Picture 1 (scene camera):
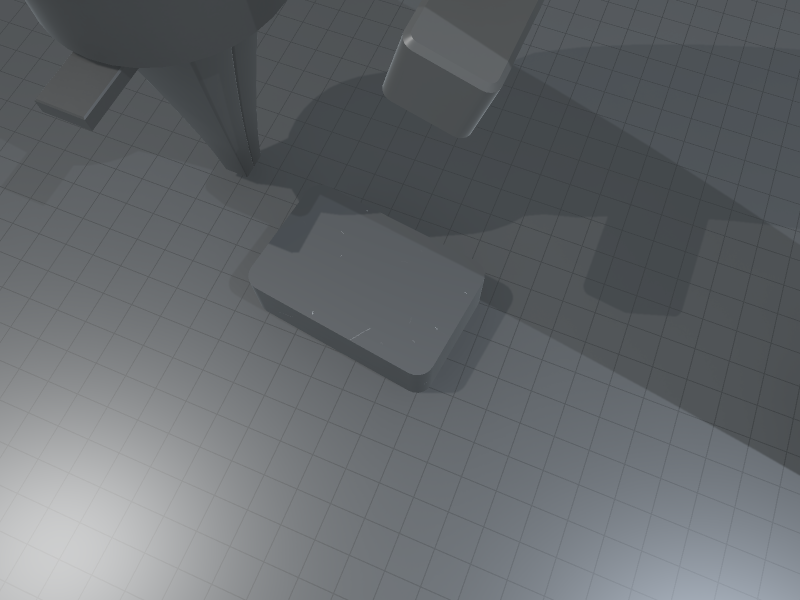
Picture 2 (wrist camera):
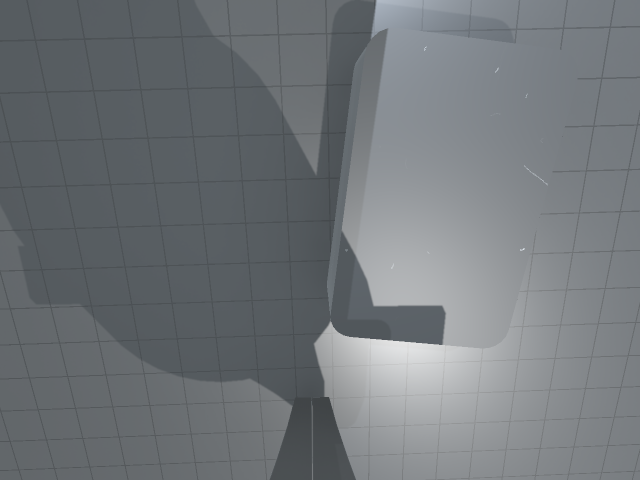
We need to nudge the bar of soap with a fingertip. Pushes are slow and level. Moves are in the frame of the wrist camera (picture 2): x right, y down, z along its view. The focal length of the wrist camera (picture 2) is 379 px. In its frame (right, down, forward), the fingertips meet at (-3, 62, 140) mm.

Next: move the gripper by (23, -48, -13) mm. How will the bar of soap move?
It slides along with almost no turn.
